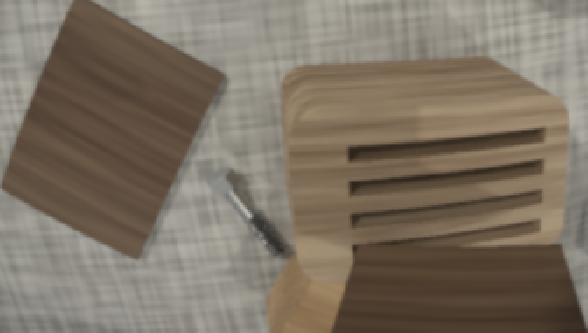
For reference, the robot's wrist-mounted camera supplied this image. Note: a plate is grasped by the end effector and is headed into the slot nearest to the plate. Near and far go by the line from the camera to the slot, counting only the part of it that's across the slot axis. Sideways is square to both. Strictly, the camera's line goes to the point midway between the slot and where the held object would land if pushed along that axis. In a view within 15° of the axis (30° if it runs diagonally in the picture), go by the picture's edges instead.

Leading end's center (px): (459, 251)
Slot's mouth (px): (450, 240)
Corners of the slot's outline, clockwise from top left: (352, 245), (541, 218), (540, 232), (353, 259)
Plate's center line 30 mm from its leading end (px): (459, 313)
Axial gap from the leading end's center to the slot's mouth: 0.9 cm
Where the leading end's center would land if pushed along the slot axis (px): (450, 236)
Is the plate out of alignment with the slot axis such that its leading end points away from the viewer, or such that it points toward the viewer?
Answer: Away
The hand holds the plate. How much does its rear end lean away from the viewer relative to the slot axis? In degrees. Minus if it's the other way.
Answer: -9
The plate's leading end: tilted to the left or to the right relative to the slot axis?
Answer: Right
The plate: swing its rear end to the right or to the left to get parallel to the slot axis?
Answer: Right
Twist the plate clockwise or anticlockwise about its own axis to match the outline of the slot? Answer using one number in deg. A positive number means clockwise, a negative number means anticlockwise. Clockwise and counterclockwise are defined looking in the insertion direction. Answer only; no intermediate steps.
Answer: 0
